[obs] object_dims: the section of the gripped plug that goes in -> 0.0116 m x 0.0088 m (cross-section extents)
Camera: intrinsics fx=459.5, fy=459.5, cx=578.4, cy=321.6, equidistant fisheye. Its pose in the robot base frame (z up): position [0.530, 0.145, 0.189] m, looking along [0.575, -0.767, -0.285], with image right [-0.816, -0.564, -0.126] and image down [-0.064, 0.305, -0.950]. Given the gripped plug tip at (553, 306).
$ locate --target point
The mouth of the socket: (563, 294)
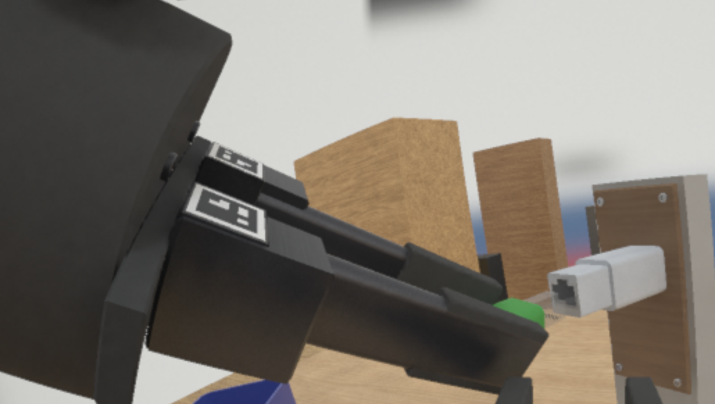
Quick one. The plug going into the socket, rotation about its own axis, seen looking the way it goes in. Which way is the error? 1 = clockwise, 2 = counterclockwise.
1
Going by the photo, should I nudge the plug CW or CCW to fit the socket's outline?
Nudge it 10° CCW.
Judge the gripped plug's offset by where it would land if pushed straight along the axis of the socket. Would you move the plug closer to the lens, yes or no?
Yes
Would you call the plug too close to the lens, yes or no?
No
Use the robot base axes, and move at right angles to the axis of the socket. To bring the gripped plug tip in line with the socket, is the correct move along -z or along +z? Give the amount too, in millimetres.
+z, 3.3 mm
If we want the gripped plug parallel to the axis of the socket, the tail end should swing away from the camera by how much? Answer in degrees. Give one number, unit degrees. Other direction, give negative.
12
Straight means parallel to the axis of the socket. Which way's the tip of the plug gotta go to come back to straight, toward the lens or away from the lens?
Toward
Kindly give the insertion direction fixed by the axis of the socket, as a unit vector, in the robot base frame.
[-0.22, -0.98, 0.00]
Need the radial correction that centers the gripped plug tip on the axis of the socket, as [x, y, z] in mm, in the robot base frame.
[-1.7, 0.4, 3.3]
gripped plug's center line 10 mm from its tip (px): (535, 313)
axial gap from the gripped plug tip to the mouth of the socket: 4.3 mm
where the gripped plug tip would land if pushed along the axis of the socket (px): (562, 303)
